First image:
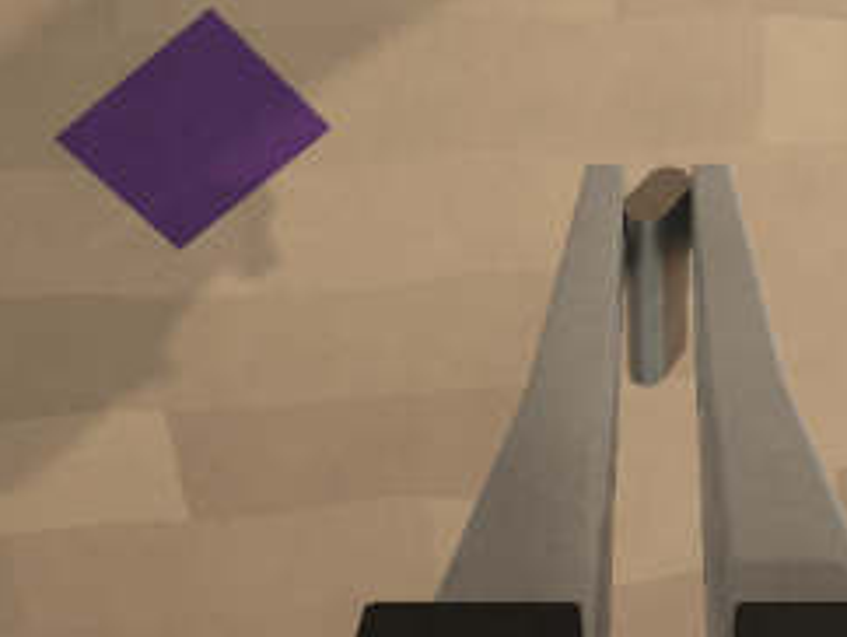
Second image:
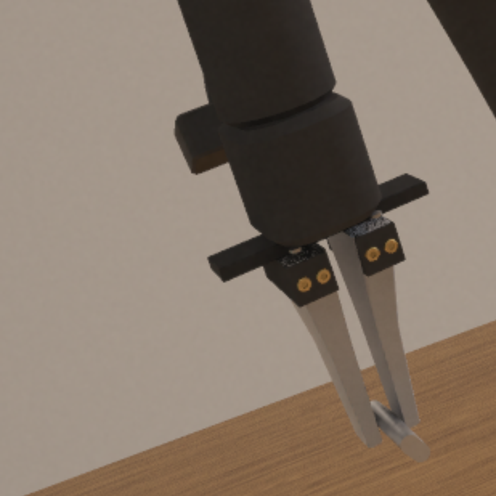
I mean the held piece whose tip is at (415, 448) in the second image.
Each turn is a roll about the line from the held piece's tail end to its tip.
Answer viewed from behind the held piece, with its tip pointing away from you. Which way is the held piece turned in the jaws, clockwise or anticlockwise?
clockwise
